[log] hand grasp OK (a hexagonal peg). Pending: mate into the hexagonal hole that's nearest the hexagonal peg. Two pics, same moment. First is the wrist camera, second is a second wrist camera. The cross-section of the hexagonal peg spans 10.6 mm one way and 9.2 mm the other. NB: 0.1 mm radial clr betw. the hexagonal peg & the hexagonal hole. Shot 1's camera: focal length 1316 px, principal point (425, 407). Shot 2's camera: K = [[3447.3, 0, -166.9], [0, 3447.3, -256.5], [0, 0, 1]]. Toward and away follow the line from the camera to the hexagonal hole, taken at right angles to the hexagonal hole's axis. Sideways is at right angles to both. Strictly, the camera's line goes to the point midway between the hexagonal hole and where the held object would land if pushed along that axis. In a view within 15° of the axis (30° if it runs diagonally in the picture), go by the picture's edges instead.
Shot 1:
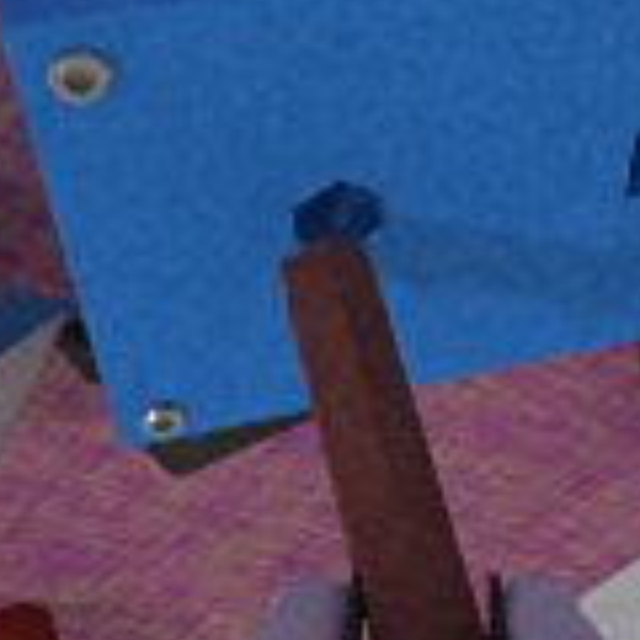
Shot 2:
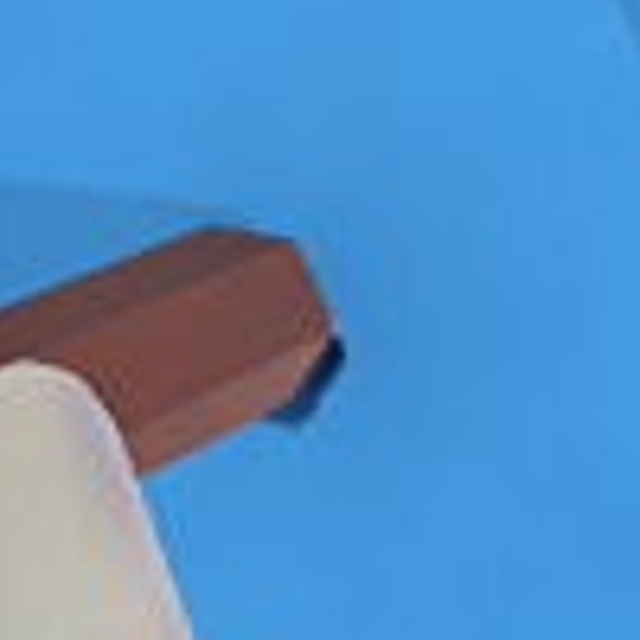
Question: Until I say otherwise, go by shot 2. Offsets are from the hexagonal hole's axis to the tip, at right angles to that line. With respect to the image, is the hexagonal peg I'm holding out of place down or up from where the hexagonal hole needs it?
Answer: up
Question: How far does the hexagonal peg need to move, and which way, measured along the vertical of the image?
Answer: 1.5 mm toward the bottom
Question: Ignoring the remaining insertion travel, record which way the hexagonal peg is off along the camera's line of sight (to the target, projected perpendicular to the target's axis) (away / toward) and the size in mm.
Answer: Toward, 3.3 mm
